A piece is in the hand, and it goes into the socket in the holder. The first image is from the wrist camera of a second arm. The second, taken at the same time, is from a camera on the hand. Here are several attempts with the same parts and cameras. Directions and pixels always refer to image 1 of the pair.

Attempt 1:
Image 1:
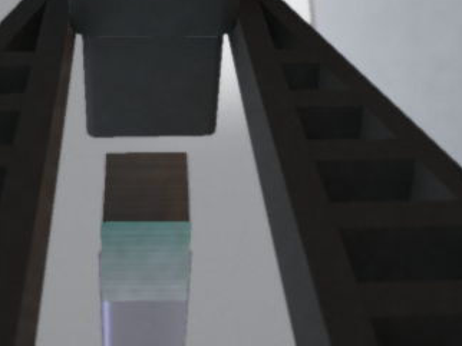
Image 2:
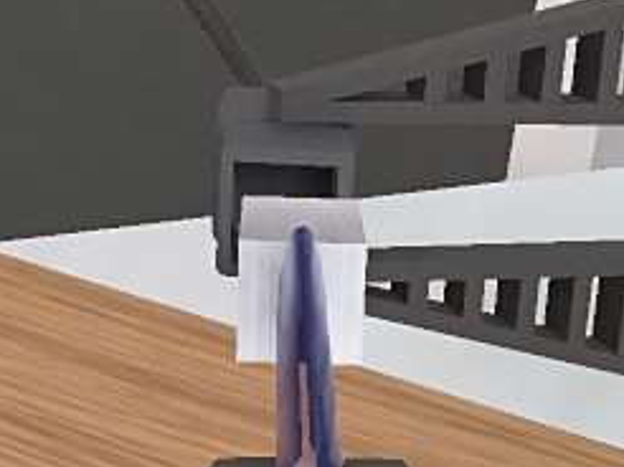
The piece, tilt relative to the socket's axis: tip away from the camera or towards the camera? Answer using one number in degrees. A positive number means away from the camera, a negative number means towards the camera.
0
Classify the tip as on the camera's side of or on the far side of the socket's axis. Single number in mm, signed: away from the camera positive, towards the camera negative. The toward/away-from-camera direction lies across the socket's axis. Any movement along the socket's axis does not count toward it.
-1.8
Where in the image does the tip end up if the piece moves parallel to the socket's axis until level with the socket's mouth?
(147, 99)

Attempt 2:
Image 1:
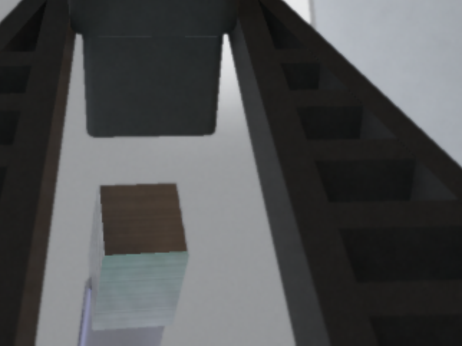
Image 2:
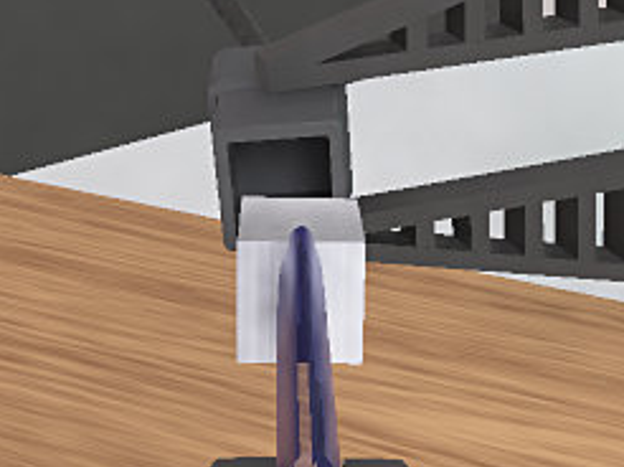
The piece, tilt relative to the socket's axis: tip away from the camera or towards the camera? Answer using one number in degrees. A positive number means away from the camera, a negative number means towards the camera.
0
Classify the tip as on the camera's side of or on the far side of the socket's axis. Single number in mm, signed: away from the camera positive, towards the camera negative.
-2.1
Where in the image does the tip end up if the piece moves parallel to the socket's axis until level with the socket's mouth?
(143, 100)

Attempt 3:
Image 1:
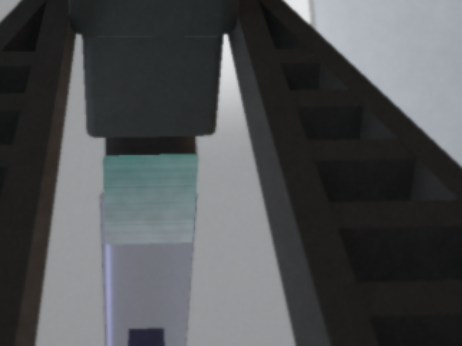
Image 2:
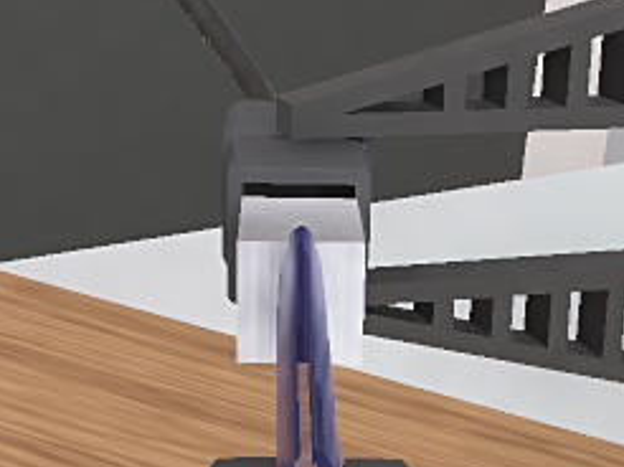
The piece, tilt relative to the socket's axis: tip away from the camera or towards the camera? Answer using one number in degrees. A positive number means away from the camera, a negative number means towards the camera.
0
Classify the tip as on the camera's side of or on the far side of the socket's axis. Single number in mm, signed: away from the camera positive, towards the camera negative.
0.0
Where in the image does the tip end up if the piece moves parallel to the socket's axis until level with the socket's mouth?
(150, 90)

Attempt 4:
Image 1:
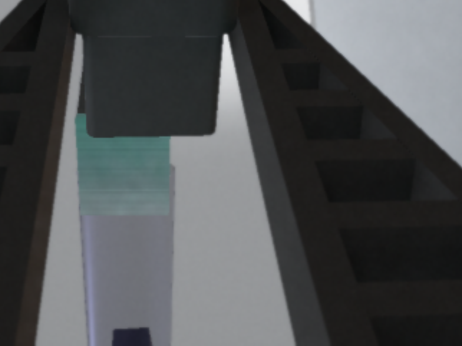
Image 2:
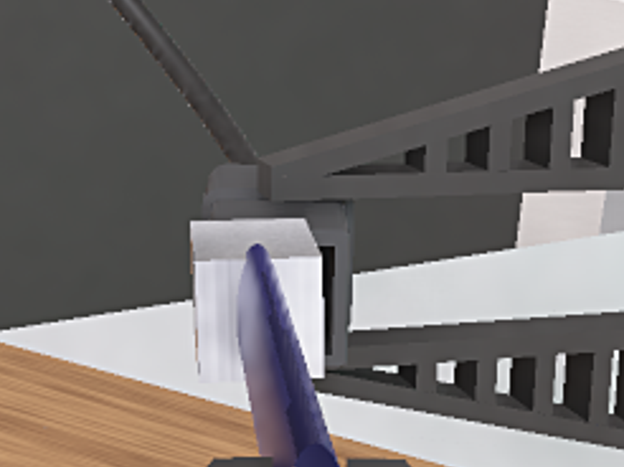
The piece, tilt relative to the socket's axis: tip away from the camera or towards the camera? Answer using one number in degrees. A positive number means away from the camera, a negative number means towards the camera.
+5
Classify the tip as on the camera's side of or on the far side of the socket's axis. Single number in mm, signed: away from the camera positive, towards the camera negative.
+3.7
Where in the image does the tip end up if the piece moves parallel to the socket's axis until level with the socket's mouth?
(124, 72)

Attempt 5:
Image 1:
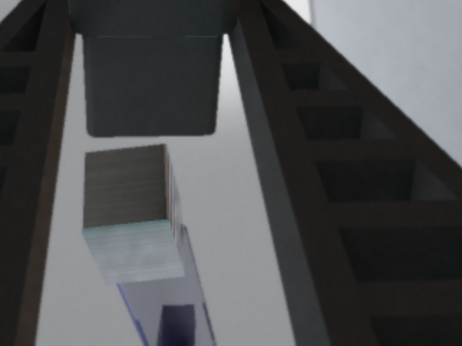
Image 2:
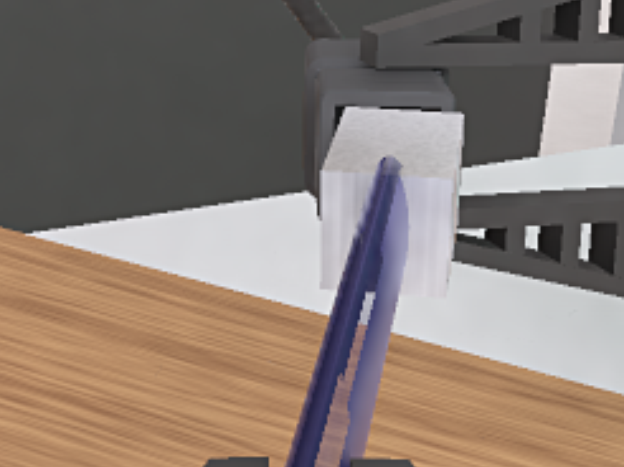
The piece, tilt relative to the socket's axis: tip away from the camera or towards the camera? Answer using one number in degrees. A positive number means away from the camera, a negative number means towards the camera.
-9
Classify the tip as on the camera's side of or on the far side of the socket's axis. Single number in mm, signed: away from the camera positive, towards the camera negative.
-0.6
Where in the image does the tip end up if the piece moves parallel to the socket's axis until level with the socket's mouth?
(123, 93)

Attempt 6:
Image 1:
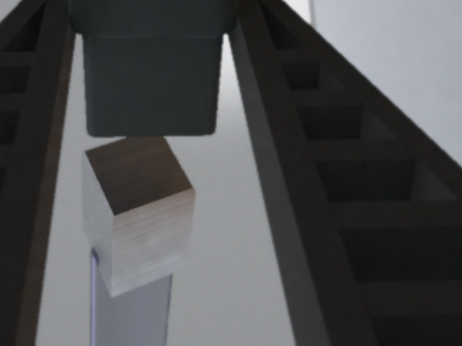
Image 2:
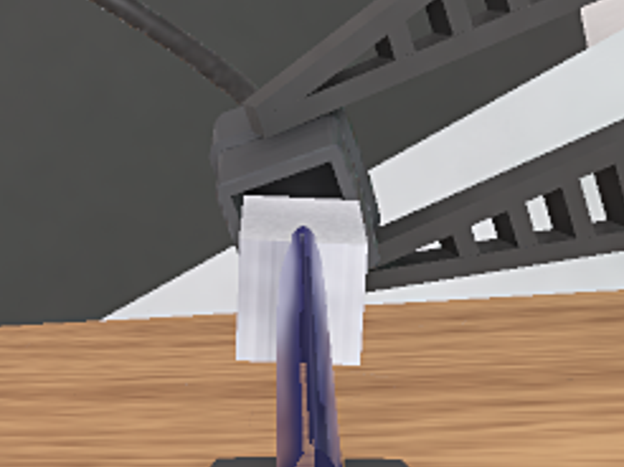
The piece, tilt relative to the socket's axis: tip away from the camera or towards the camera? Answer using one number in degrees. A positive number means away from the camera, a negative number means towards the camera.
0
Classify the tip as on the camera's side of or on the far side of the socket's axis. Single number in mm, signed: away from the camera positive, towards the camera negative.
-0.4
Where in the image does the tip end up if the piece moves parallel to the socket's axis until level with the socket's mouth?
(138, 92)
